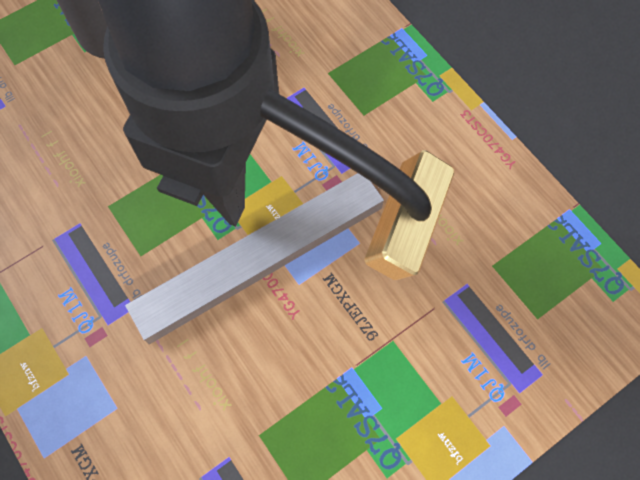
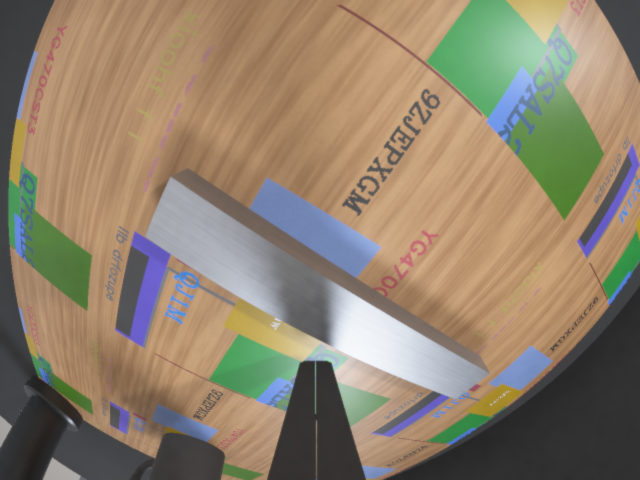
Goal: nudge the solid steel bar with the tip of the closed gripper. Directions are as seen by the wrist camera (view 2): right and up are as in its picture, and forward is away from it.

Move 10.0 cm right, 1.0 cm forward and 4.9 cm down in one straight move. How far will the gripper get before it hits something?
All the way
